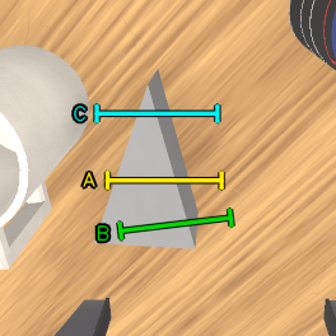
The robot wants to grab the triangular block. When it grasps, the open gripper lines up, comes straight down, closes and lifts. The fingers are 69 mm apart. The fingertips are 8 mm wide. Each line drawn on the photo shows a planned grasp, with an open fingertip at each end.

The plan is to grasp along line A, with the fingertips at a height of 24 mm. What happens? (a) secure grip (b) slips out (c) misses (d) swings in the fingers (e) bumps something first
a
